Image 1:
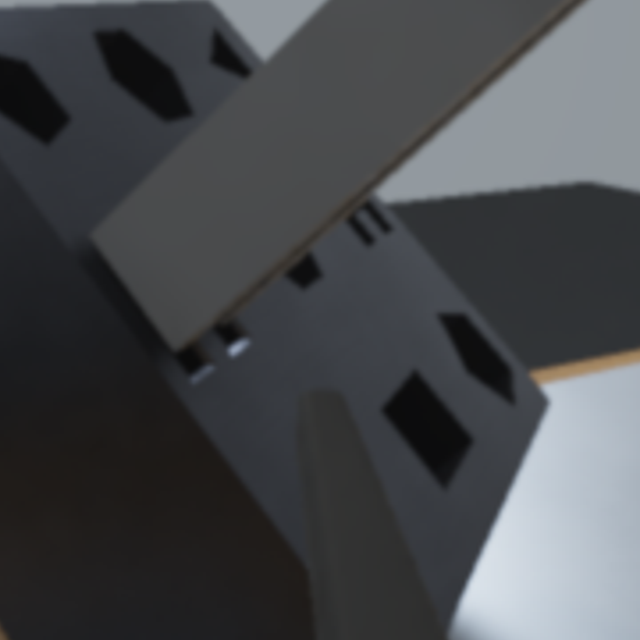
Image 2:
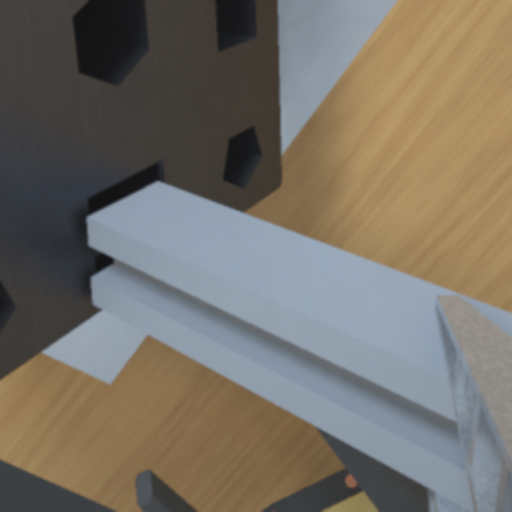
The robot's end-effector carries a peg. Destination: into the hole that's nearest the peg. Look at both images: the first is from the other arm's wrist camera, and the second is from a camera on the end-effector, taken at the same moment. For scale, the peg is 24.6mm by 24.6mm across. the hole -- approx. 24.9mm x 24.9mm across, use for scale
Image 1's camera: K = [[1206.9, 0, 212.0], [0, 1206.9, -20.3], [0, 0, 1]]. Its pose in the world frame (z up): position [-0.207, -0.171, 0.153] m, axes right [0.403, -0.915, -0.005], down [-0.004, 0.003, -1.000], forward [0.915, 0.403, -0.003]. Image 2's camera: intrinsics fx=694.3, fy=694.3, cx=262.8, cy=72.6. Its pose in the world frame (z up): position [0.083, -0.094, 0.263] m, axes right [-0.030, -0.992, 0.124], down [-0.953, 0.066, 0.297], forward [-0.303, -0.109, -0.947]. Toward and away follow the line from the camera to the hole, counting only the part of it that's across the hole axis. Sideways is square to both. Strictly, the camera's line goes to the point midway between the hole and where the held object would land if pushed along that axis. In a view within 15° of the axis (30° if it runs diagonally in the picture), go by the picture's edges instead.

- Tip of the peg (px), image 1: (165, 276)
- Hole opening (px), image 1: (178, 299)
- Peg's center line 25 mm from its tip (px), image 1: (258, 189)
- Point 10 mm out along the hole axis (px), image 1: (215, 265)
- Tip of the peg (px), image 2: (126, 240)
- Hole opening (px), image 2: (131, 223)
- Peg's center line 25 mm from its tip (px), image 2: (199, 273)
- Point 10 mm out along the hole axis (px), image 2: (158, 233)
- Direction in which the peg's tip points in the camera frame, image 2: [-0.81, -0.19, 0.55]
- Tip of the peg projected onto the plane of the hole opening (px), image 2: (120, 238)
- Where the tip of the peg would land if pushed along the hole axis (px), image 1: (157, 283)
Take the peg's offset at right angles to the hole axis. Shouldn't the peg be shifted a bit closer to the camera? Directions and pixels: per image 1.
No
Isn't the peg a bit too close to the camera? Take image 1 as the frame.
Yes
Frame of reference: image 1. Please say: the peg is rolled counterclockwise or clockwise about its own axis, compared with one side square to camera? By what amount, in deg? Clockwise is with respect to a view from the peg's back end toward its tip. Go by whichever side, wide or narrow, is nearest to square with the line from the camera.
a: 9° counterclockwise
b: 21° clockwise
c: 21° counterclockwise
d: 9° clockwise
d
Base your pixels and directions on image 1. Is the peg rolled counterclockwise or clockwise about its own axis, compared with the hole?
Clockwise
